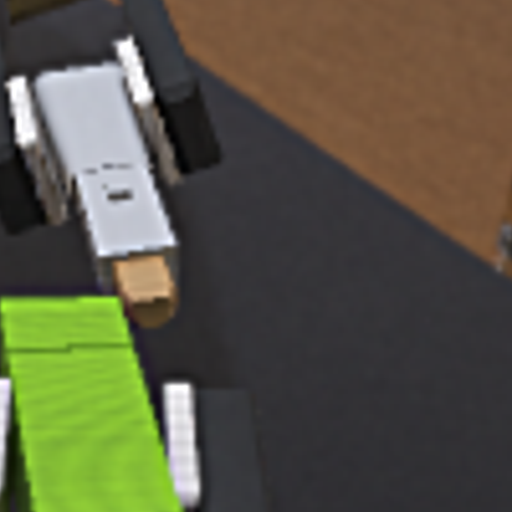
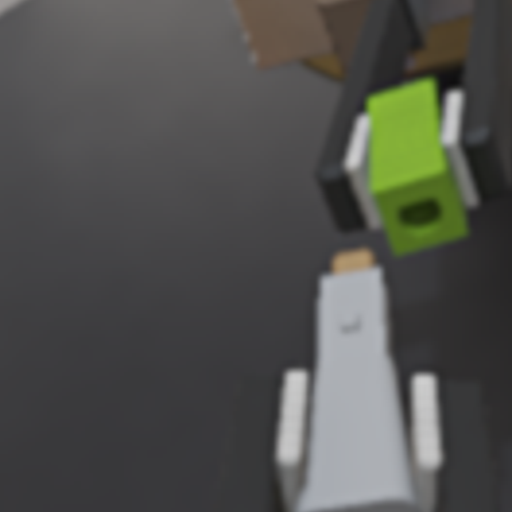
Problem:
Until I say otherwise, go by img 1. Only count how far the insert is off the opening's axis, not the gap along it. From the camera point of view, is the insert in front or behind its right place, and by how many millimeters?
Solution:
Behind, 2.5 mm

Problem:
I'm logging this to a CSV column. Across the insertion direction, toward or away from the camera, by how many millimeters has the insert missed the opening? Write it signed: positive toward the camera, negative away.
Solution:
-2.5

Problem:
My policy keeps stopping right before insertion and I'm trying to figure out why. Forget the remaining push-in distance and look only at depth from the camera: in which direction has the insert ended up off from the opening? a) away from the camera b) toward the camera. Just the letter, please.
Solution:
a

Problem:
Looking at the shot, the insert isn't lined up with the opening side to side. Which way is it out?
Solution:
Right

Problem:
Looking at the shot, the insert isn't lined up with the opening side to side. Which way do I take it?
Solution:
Left
